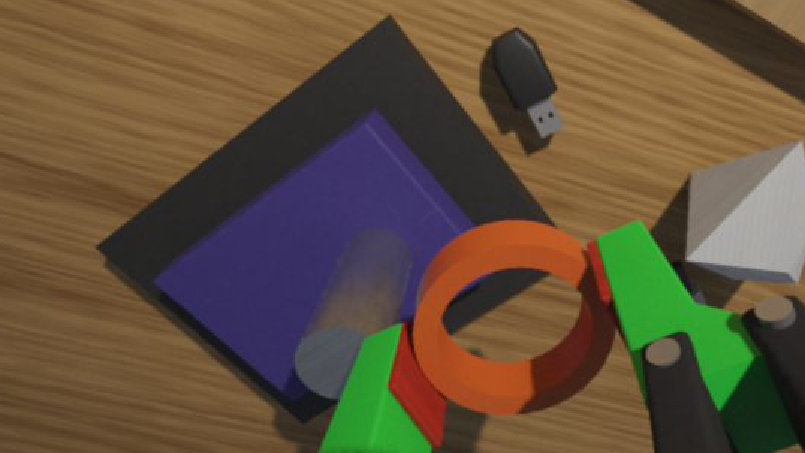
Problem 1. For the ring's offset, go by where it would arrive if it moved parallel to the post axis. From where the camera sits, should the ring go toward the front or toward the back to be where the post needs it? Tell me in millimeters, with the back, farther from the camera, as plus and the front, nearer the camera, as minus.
+25 mm

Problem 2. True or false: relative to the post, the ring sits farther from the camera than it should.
False

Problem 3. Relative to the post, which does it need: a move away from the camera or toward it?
away

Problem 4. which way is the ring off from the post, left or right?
right

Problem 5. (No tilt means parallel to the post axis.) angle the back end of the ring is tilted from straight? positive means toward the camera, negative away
+3°

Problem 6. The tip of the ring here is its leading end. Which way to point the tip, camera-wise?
Toward the camera.

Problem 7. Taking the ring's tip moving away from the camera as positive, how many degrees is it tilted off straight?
3°

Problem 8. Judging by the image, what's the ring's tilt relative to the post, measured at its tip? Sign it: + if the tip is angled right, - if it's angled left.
-3°

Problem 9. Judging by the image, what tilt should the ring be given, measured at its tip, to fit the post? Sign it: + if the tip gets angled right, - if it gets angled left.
3°

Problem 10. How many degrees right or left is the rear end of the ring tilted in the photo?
3° right.
